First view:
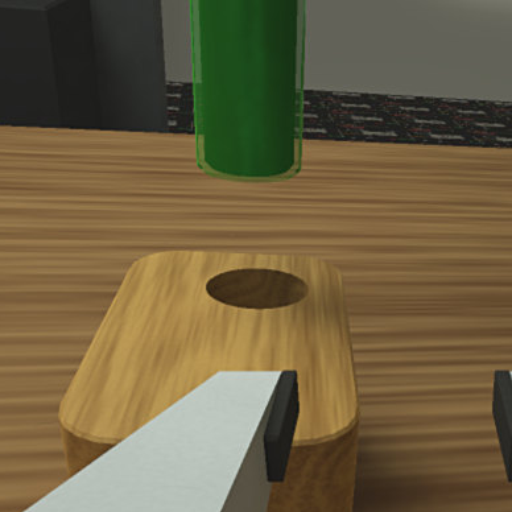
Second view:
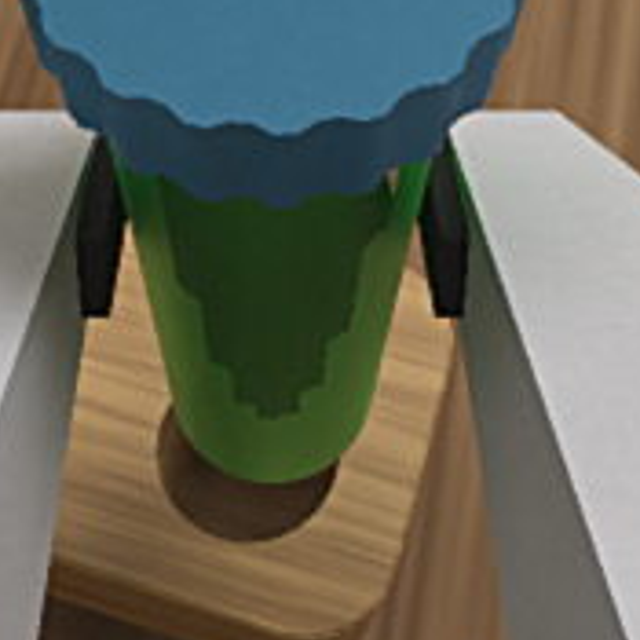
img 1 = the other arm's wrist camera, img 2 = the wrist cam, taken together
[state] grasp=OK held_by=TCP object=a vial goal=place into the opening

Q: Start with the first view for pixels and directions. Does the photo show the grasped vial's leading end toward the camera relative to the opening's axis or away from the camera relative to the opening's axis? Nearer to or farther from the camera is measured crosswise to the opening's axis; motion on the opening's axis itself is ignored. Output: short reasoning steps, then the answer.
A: The first view: tip at [249, 169], opening at [257, 287]
The second view: tip at [272, 383], opening at [248, 448]
Let g be the gap along the axis, d the offset away from the first view's camera, and s the offset to the right in the first view
s ≈ -1.6 mm
In the first view it looks 24.2 mm out along the axis: 0.92 g + 0.4 d = 24.2
In the second view it looks 3.0 mm across the axis (right is positive): 0.95 d - 0.32 s = 3.0
Solving: g = 25.2 mm, d = 2.6 mm
Final answer: Away
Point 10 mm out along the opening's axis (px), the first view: [257, 244]
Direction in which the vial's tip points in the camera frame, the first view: [-0.09, 0.86, 0.50]
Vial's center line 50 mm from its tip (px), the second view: [272, 191]
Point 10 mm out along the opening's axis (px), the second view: [246, 427]
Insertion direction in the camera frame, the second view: [0.00, 0.45, 0.90]
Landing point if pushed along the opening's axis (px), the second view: [272, 441]
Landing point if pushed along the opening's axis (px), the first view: [250, 282]
